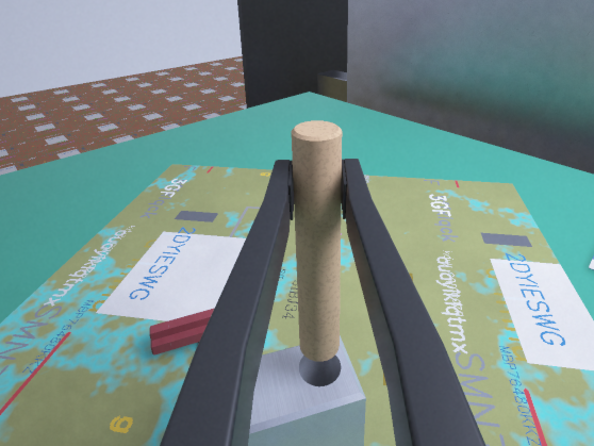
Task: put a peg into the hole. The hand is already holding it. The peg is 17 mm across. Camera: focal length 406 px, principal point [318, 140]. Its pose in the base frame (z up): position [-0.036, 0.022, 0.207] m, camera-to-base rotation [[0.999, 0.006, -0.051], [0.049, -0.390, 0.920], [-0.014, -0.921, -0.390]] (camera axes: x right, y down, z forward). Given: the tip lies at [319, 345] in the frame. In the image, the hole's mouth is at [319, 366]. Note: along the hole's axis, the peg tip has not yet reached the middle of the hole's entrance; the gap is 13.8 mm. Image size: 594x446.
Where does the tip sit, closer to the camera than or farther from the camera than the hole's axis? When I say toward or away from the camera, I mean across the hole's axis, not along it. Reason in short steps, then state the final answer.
Tip at [319, 345], hole at [319, 366]
Gap along the axis ≈ 13.8 mm
Pushed straight in, it lands at [319, 368]
Its miss has a component of 1.7 px closer to the camera
Scale that way ≈ 2.05 px/mm
Offset = 1.7 / 2.05 = 0.8 mm
Answer: Closer
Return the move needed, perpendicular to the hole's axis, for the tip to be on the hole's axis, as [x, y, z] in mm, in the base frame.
[-0.1, 0.8, 0.0]
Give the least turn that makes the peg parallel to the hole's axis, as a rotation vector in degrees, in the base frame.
[0, 0, 0]
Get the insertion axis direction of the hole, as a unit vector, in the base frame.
[0.00, 0.00, -1.00]
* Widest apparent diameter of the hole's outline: 42 px
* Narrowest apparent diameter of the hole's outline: 38 px
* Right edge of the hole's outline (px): [340, 366]
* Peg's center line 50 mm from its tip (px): [318, 250]
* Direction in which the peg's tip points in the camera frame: [0.01, 0.92, 0.39]
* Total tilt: 0°
